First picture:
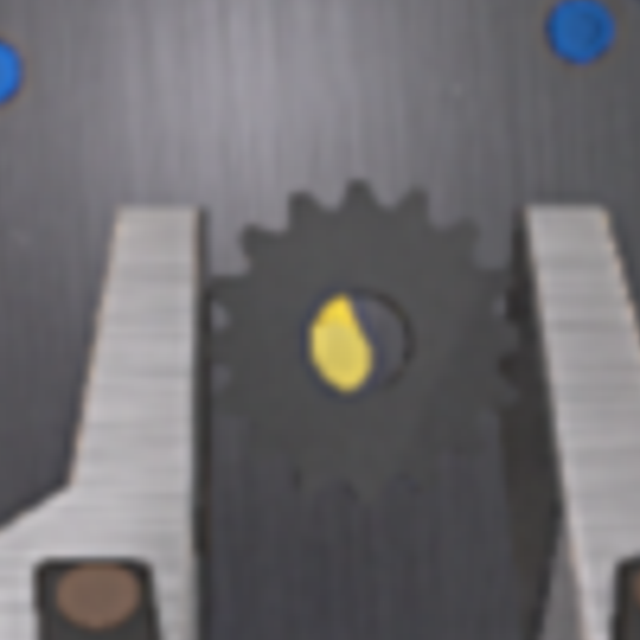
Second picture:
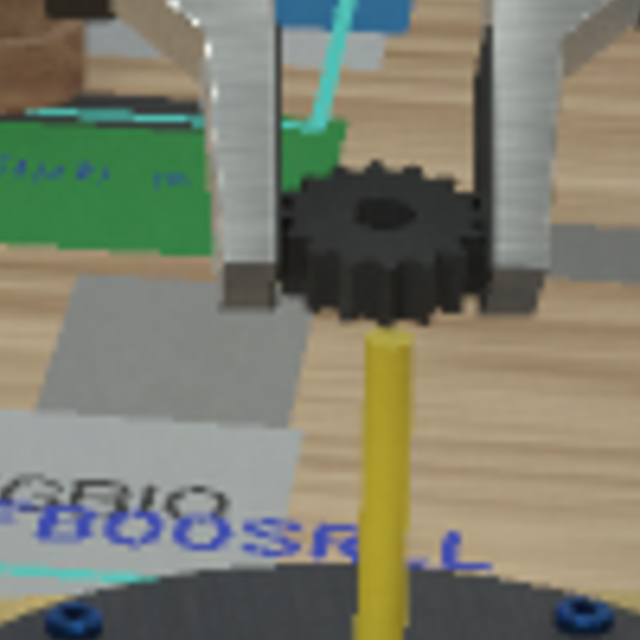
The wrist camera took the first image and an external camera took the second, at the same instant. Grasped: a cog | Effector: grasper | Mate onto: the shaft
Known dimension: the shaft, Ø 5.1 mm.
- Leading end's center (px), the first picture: [358, 344]
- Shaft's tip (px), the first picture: [334, 357]
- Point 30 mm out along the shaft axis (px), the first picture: [353, 416]
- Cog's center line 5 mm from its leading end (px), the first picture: [361, 342]
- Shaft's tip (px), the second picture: [389, 337]
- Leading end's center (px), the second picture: [379, 273]
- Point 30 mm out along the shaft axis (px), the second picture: [398, 69]
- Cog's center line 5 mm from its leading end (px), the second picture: [381, 232]
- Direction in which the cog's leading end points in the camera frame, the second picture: [0.01, 0.89, 0.45]
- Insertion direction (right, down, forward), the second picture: [0.01, 0.95, 0.32]
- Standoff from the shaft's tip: 8.0 mm
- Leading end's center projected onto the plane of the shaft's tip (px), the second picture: [377, 344]
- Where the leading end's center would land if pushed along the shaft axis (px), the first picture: [352, 331]

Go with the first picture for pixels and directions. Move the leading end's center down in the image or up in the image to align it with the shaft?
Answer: Down

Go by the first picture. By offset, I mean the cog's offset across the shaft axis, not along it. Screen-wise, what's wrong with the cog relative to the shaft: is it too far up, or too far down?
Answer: It's too far up on the screen.

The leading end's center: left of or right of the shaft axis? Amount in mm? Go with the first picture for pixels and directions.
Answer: Right, 1.4 mm

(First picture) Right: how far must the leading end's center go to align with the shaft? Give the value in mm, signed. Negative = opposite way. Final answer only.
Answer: -1.4

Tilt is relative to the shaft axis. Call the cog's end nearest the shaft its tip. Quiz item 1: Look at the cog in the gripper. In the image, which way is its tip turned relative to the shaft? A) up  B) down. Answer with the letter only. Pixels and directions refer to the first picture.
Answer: B

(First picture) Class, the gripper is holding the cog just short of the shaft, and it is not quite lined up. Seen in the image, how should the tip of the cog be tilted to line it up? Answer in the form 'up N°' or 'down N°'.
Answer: up 8.0°
